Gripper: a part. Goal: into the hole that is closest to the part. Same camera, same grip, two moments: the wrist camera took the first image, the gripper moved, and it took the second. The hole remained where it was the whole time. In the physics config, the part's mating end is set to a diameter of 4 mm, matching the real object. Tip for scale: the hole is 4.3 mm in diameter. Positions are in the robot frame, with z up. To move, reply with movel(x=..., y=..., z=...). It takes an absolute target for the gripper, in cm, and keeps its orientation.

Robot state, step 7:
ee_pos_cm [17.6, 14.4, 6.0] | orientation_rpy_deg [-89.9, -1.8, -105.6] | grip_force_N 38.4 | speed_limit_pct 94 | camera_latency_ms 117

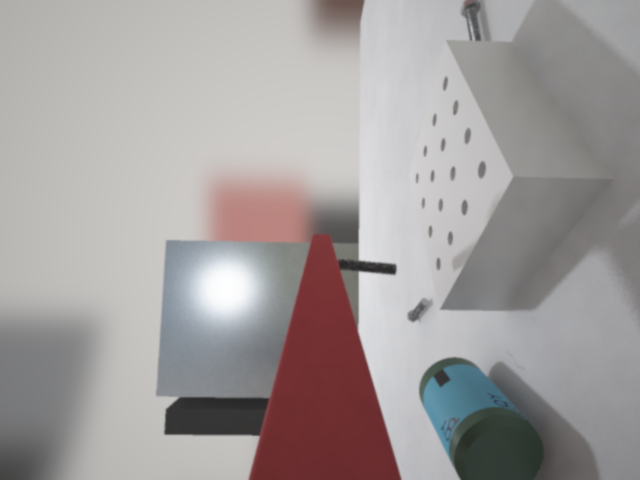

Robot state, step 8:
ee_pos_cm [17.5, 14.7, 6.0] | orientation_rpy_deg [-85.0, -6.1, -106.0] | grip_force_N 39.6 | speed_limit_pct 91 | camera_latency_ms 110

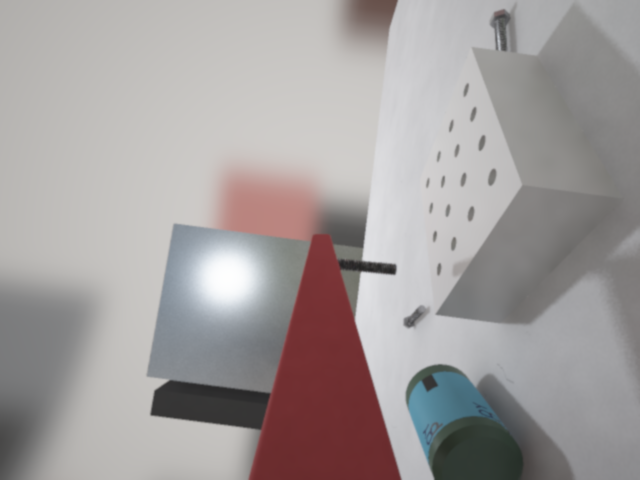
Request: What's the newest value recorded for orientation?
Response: [-85.0, -6.1, -106.0]
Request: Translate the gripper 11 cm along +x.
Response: movel(x=28.5, y=14.7, z=6.0)
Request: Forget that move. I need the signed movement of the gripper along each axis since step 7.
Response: [-0.1, 0.3, 0.0]
